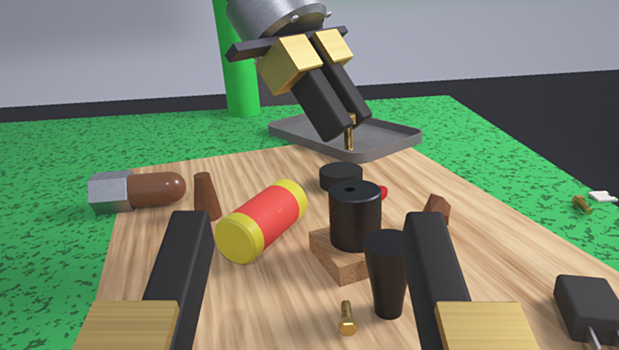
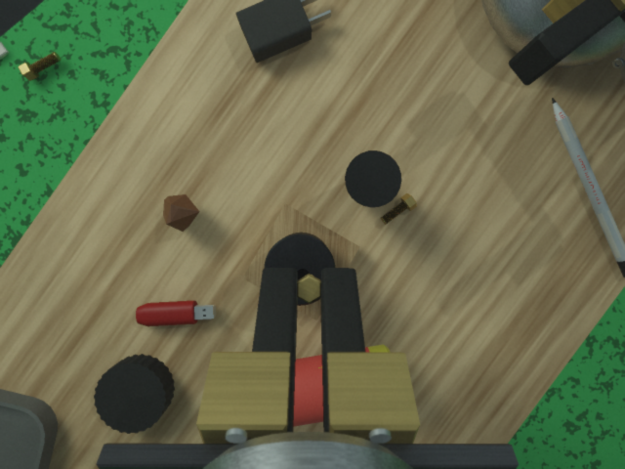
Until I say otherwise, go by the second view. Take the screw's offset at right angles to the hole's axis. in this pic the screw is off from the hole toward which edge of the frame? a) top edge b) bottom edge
a
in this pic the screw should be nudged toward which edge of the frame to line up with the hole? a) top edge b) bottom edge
b
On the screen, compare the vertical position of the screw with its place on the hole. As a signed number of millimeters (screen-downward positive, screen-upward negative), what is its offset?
-2 mm
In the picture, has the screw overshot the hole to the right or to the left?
It has overshot to the right.
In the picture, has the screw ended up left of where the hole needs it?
No
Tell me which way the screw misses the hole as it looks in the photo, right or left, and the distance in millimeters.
Right, 3 millimeters
